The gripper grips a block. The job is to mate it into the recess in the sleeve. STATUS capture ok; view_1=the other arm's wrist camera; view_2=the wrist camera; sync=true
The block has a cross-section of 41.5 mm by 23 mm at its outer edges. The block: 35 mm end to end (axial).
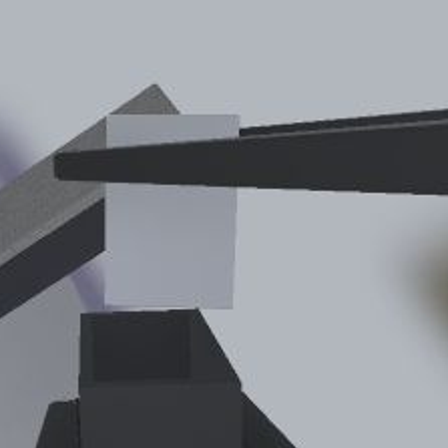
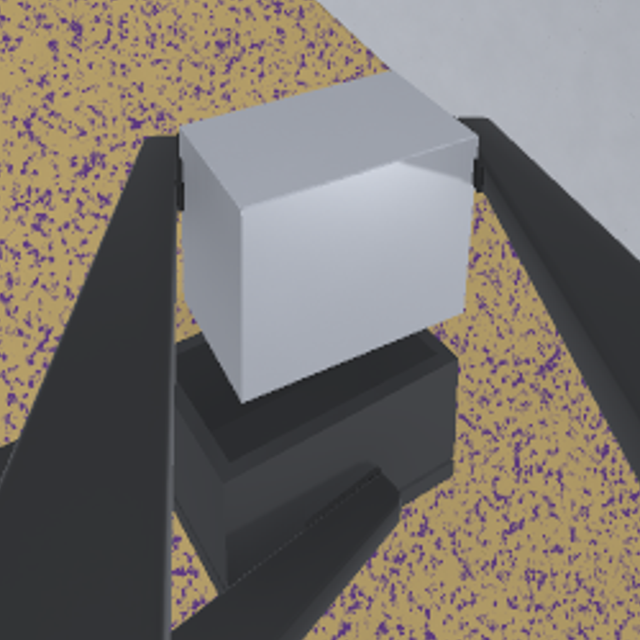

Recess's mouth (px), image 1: (147, 342)
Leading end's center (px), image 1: (164, 281)
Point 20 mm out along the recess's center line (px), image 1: (145, 248)
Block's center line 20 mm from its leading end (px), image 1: (166, 186)
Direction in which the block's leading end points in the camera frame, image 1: [0.00, 0.99, 0.15]
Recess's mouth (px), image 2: (300, 357)
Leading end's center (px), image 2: (322, 307)
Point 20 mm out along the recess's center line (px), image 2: (299, 260)
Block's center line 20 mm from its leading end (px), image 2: (324, 207)
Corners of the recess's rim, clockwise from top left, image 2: (164, 360), (355, 275), (437, 354), (229, 462)
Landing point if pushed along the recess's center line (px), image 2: (322, 367)
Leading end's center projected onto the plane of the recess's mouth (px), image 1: (165, 338)
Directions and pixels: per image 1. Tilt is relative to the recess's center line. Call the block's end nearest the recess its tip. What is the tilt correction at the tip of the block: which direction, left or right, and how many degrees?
Right, 3°
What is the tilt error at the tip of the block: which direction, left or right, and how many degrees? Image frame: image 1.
Left, 3°
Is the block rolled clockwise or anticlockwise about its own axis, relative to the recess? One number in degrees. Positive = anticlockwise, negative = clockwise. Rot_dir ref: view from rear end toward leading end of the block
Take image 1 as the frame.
-4
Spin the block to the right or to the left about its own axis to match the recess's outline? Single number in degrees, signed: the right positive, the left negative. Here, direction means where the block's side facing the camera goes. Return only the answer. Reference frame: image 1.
4
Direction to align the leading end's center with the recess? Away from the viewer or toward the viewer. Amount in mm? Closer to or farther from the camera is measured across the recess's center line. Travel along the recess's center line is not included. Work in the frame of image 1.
2 mm toward
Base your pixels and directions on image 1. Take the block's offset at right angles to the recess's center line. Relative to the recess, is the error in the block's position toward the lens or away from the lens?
Away from the lens
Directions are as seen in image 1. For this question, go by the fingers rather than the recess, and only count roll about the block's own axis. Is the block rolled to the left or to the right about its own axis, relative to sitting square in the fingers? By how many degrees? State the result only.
22 deg right
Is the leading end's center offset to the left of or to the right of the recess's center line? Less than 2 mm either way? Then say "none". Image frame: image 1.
Right
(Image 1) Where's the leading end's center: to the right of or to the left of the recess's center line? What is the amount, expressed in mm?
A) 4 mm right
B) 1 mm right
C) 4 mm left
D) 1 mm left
A
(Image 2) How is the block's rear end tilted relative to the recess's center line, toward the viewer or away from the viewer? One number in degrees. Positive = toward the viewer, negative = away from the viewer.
2
